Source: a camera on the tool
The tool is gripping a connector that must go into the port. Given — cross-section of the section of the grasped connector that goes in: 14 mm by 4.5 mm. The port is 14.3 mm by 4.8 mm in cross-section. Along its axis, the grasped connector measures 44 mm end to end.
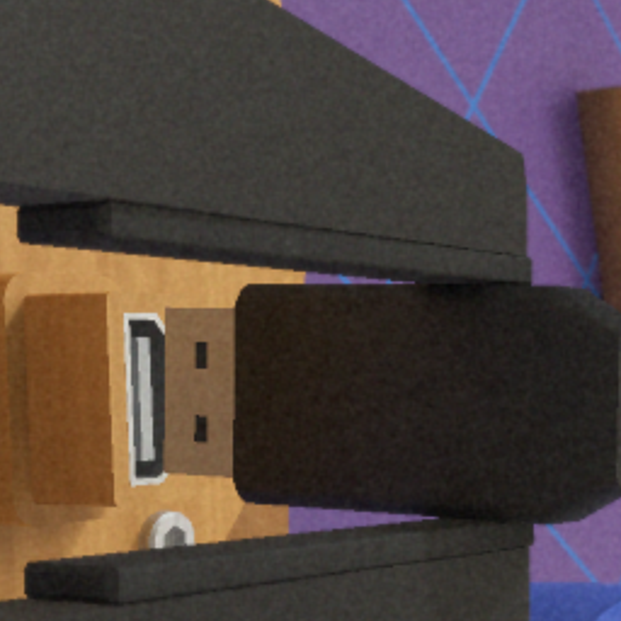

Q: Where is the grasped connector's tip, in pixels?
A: (182, 390)

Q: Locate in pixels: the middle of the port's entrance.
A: (152, 398)

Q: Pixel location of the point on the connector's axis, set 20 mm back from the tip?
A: (371, 397)

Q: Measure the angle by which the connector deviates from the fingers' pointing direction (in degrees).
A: 91.9

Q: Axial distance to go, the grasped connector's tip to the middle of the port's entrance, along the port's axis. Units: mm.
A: 8.4 mm

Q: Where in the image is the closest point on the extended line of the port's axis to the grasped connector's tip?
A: (224, 398)

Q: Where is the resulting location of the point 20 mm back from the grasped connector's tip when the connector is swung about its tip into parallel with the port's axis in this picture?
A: (371, 390)

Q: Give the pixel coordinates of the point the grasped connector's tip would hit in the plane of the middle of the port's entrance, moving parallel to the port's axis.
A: (109, 390)

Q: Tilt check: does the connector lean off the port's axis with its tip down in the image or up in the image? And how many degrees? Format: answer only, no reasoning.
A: 1.7 degrees up

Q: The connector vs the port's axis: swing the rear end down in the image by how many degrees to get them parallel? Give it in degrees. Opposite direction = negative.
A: -1.7

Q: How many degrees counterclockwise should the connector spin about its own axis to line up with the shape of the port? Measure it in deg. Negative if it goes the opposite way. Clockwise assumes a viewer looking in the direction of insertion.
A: 1.6

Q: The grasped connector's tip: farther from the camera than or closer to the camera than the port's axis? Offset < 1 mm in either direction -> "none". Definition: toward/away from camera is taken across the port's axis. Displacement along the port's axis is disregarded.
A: closer

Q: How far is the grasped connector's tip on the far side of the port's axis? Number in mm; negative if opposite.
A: -4.9
